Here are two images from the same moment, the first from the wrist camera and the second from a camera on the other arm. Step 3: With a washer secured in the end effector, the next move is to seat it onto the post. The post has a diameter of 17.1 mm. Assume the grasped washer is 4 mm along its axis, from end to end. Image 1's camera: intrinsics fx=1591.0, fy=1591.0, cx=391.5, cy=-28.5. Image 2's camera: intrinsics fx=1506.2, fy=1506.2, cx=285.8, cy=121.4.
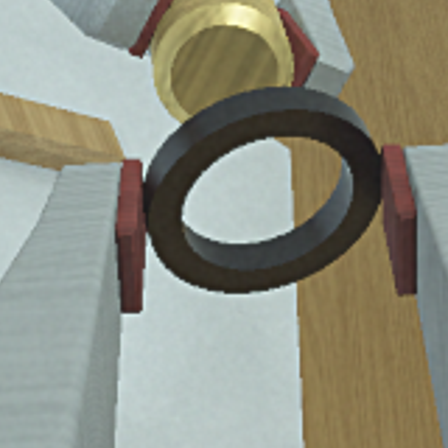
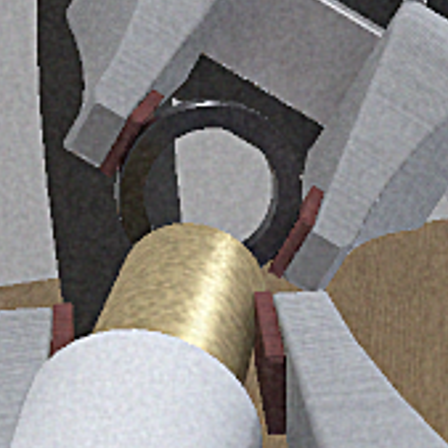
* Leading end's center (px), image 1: [259, 179]
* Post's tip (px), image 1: [225, 75]
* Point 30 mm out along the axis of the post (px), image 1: [246, 175]
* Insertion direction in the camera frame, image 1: [-0.17, -0.28, 0.95]
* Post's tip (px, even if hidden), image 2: [195, 281]
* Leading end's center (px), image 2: [211, 194]
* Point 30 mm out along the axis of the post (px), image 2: [230, 181]
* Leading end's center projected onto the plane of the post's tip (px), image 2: [176, 287]
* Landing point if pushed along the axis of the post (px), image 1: [238, 89]
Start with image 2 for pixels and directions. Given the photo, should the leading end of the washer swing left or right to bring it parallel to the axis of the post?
Left
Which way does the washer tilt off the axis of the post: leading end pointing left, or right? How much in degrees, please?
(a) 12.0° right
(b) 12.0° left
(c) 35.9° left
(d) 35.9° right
a
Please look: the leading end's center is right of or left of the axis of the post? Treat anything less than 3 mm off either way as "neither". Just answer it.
neither
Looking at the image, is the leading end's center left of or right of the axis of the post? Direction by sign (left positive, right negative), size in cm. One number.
+0.18
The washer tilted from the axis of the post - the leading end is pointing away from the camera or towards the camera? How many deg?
Towards, 17.1°
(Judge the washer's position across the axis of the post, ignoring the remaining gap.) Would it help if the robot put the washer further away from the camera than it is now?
No
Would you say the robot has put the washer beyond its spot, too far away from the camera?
Yes
